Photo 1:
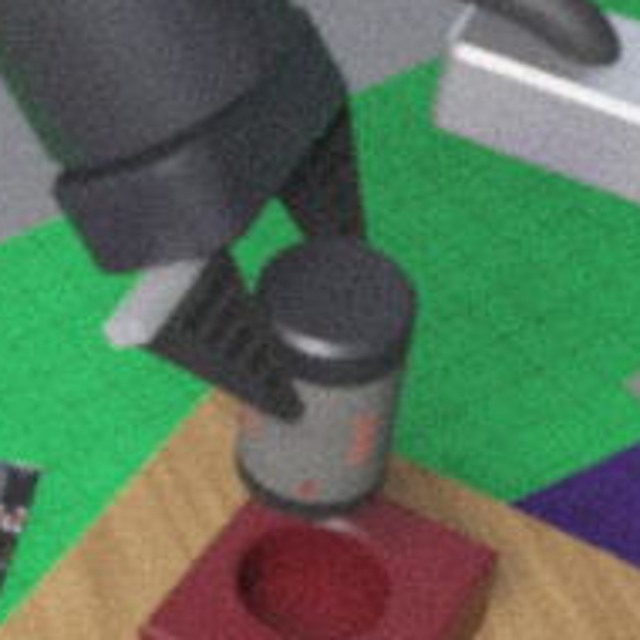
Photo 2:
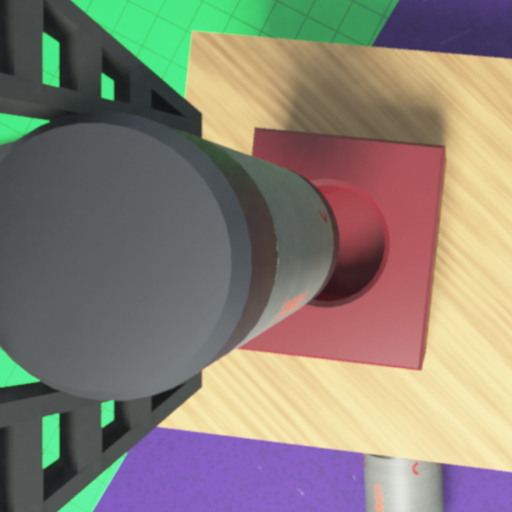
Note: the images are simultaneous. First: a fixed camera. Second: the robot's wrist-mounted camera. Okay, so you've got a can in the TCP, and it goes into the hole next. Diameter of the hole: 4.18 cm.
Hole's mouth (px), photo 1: (313, 576)
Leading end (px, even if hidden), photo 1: (309, 465)
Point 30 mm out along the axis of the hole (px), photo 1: (324, 502)
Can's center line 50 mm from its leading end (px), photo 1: (329, 337)
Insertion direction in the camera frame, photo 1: [-0.05, 0.77, 0.64]
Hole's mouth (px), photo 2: (325, 243)
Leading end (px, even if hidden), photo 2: (266, 240)
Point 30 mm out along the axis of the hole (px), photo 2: (299, 241)
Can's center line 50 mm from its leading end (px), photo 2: (166, 251)
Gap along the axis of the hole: 41 mm
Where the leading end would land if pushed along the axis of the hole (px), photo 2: (310, 242)
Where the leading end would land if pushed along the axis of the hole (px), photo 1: (295, 568)
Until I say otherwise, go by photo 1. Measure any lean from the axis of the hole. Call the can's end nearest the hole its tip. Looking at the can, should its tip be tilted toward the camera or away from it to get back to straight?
toward
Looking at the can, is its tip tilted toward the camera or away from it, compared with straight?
away
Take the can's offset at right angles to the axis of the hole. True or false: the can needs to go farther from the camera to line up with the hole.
False
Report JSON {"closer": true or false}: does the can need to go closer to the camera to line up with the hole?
{"closer": true}
